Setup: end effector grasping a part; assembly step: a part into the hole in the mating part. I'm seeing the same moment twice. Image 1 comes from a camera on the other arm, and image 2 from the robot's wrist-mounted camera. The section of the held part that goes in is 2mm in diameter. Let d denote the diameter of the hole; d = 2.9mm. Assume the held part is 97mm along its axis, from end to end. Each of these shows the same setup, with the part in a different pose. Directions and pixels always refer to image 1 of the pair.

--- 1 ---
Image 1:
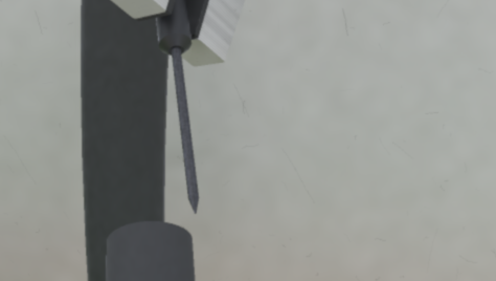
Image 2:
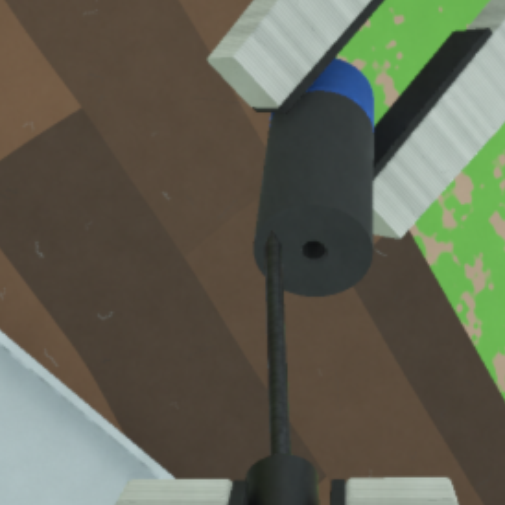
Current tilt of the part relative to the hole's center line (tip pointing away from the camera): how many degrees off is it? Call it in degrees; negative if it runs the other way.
5

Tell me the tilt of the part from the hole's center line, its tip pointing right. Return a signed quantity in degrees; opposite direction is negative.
3

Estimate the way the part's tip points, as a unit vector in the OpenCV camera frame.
[0.11, 0.90, -0.42]

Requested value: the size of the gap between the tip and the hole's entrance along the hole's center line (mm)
4.7

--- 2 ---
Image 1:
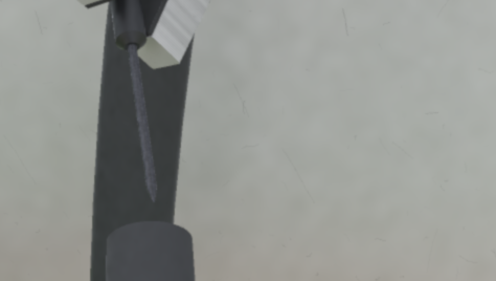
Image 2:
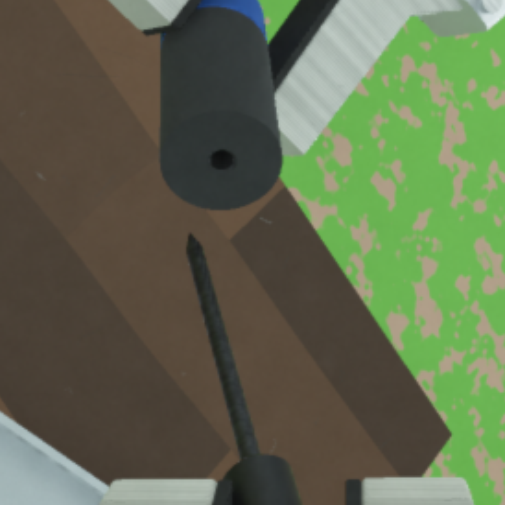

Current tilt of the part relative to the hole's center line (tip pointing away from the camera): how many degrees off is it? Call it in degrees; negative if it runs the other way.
6

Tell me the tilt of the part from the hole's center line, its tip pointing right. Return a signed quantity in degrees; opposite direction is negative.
5

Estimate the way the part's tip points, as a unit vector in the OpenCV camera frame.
[0.15, 0.91, -0.39]

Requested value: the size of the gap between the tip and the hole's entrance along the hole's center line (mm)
10.8

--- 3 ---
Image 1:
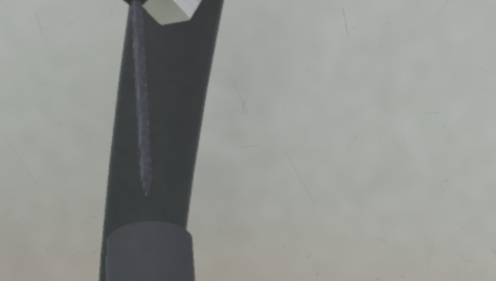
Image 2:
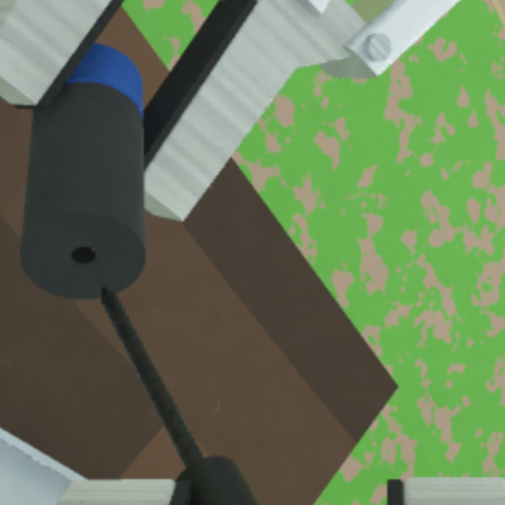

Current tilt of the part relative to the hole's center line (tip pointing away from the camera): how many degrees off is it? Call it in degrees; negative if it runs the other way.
21

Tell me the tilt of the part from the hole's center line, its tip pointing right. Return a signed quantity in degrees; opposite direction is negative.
1

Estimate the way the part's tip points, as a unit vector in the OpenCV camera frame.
[0.07, 0.99, -0.15]

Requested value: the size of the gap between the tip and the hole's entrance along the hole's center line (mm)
7.4
